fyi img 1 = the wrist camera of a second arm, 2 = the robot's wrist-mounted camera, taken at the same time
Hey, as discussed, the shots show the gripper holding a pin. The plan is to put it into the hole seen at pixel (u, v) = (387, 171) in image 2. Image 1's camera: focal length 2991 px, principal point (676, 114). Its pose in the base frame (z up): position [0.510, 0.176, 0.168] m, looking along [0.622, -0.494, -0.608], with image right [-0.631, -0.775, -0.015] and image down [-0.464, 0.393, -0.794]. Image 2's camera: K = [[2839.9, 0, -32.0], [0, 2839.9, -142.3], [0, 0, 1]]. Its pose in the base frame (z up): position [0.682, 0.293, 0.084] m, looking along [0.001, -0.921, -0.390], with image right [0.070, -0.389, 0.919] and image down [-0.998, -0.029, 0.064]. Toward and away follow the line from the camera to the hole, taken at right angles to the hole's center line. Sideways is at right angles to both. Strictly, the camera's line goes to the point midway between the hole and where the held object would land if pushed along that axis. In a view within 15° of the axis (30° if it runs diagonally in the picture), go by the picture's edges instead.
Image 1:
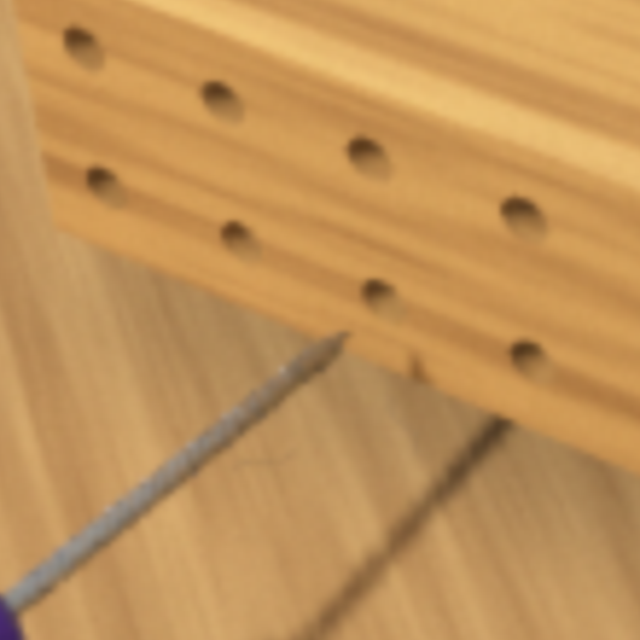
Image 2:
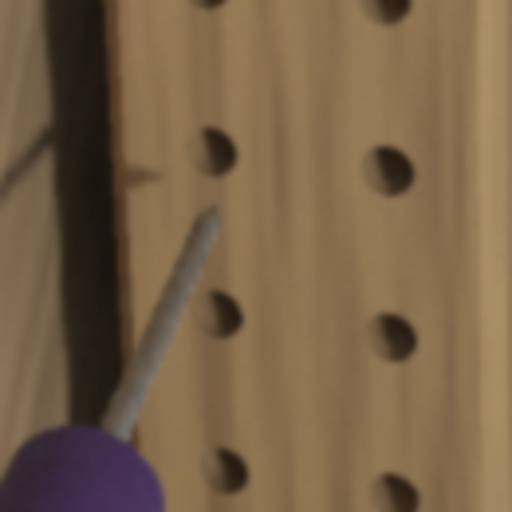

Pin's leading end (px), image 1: (349, 331)
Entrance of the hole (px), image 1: (370, 160)
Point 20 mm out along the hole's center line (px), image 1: (200, 314)
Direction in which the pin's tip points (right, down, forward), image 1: [0.51, -0.43, 0.75]
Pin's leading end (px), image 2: (215, 206)
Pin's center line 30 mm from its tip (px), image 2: (126, 405)
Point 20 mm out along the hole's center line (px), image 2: (311, 288)
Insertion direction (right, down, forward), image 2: [0.39, -0.30, 0.87]
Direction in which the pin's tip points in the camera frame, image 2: [0.27, -0.32, 0.91]
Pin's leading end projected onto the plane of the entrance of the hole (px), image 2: (240, 173)
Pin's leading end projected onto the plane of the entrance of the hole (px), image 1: (397, 285)
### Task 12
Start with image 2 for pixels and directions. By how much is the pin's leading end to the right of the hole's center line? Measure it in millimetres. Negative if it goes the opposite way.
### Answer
-11.4
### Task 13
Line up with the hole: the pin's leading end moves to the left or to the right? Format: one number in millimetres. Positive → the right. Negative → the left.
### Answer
11.4
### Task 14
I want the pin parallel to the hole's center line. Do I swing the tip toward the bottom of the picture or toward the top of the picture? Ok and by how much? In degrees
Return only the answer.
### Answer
0°
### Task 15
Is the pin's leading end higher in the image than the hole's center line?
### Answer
No
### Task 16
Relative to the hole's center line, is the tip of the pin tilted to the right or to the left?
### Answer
Left
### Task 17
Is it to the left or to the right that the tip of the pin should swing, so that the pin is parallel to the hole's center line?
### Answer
Right
